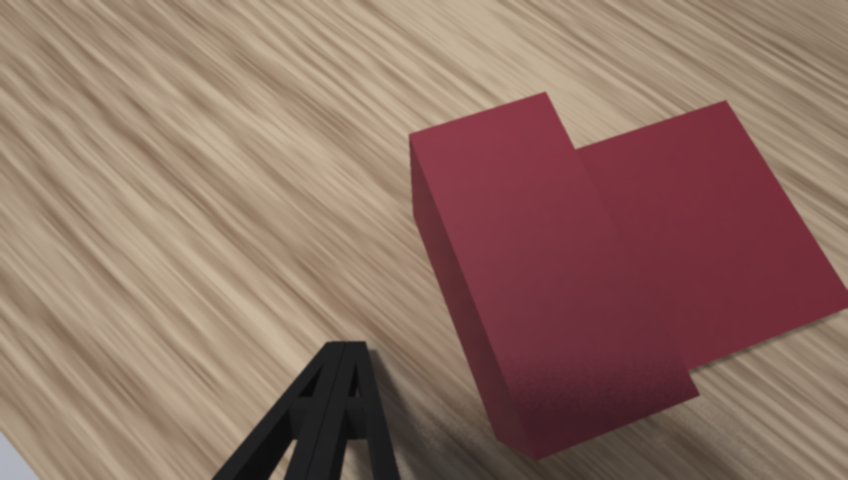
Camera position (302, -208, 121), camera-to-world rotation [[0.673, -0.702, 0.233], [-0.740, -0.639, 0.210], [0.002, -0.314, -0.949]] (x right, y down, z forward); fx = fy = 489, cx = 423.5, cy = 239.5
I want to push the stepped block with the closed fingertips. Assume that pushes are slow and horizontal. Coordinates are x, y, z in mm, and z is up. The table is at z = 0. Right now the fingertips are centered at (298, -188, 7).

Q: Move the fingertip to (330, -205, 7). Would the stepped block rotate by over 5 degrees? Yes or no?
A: No
